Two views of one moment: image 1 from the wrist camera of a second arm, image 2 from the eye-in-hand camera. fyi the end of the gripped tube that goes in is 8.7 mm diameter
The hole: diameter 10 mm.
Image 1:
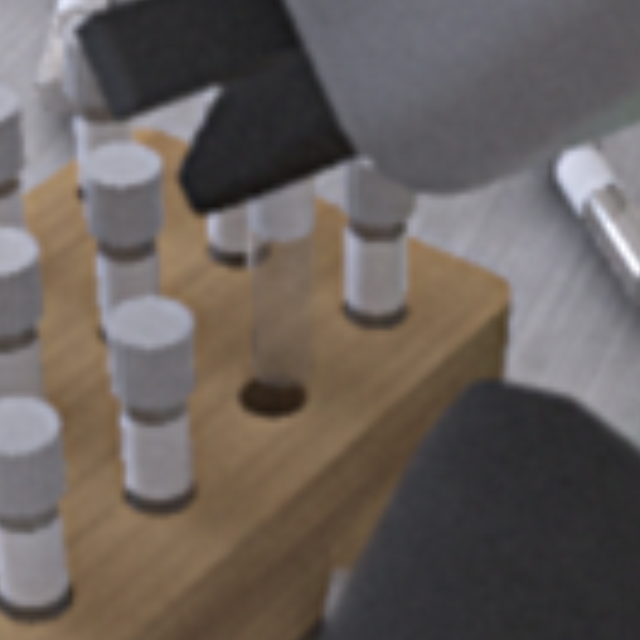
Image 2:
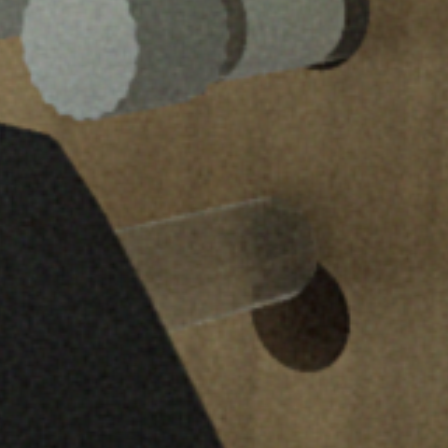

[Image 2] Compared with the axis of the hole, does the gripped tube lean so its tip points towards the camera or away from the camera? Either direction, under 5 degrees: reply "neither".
neither
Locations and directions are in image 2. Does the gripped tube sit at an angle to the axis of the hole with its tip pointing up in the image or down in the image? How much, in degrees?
1 degree down
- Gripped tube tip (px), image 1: (283, 370)
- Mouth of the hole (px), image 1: (273, 396)
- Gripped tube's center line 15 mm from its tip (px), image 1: (282, 283)
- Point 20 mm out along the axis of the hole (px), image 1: (271, 280)
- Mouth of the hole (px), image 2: (299, 313)
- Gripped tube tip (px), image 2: (278, 246)
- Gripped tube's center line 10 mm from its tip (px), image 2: (203, 266)
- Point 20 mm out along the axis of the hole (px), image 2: (144, 367)
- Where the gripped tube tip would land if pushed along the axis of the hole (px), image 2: (280, 246)
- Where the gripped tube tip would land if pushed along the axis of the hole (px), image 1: (283, 371)
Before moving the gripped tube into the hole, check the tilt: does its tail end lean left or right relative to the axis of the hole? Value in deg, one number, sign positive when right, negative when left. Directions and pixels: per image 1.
0
